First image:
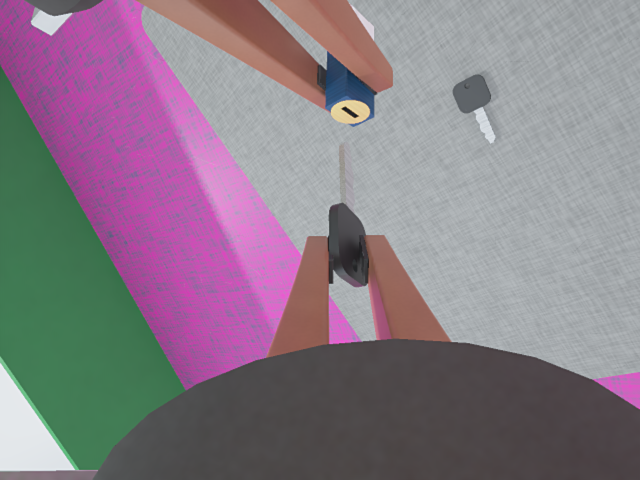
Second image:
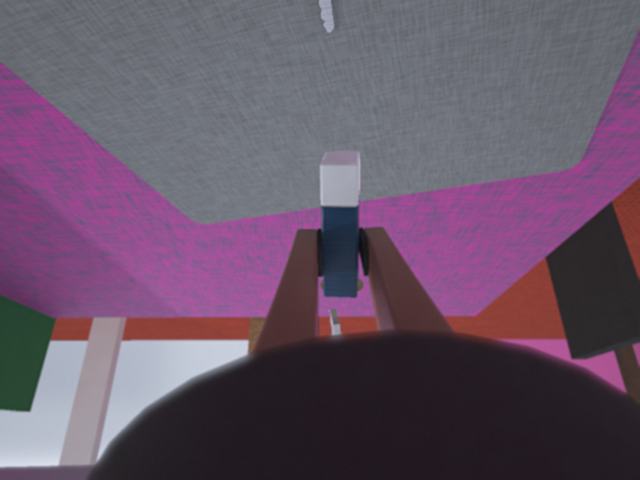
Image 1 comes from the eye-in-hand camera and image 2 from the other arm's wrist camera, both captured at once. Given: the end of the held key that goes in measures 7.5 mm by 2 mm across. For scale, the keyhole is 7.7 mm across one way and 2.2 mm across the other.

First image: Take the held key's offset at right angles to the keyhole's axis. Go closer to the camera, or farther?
Closer.
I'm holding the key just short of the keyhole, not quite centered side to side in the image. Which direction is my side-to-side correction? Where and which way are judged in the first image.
Rightward.
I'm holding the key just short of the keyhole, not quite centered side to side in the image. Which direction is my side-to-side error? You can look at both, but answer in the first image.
Leftward.
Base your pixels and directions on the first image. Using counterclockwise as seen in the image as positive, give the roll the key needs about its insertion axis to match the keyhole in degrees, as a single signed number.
17
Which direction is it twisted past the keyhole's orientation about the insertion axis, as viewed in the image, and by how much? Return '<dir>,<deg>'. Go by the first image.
clockwise,17
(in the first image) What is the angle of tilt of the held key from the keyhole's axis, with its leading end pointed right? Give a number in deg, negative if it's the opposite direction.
-3
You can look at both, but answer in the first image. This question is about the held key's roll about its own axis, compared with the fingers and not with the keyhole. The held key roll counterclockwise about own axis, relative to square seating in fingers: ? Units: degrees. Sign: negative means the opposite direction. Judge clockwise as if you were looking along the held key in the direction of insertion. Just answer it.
26
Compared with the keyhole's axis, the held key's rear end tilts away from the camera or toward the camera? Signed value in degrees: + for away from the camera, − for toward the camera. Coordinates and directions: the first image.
-6
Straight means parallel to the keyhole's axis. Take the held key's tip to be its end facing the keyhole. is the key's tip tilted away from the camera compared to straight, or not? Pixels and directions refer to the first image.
yes
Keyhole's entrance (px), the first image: (350, 112)
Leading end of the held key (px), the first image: (345, 143)
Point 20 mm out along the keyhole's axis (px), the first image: (349, 164)
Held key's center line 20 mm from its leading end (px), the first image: (347, 194)
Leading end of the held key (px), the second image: (333, 310)
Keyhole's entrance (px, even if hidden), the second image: (341, 284)
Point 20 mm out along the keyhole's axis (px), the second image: (342, 337)
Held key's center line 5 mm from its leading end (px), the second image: (334, 323)
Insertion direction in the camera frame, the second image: [-0.03, -0.92, -0.40]
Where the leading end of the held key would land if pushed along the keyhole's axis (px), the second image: (332, 281)
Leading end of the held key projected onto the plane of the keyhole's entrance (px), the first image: (346, 117)
